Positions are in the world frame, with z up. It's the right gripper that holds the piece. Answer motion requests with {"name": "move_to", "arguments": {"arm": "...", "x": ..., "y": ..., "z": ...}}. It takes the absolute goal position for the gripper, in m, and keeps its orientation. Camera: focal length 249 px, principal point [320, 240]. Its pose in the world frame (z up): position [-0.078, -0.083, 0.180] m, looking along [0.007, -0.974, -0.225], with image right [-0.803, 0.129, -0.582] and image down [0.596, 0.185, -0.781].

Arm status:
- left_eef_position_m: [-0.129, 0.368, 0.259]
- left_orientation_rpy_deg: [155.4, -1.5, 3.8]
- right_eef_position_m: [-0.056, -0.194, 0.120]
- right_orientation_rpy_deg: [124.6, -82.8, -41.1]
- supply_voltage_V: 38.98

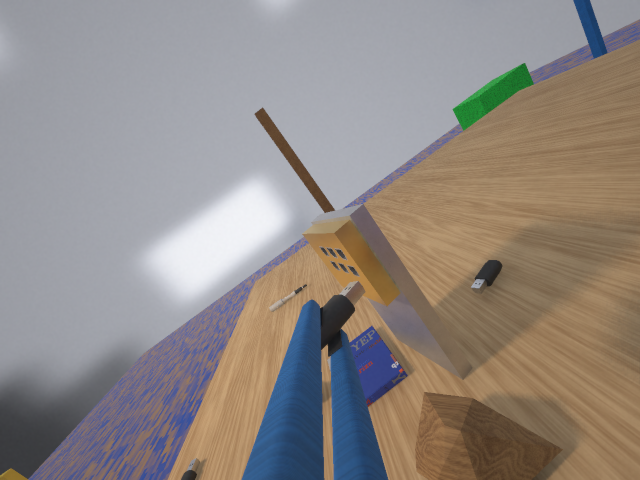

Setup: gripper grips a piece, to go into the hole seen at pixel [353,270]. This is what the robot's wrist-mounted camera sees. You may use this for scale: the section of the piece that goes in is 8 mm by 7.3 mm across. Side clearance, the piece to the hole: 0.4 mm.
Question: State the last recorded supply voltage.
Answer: 38.98 V
